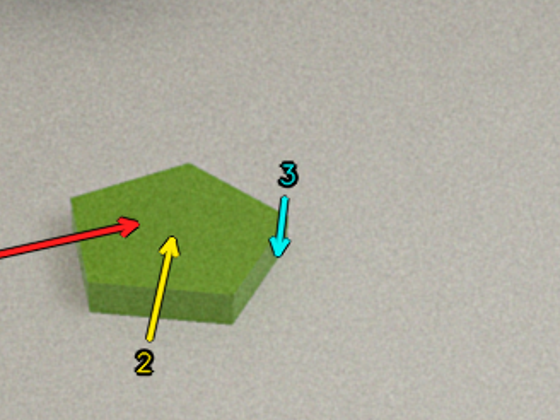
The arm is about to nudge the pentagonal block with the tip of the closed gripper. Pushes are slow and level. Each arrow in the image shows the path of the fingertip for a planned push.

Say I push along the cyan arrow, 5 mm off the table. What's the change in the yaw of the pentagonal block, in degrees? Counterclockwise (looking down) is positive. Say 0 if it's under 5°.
-24
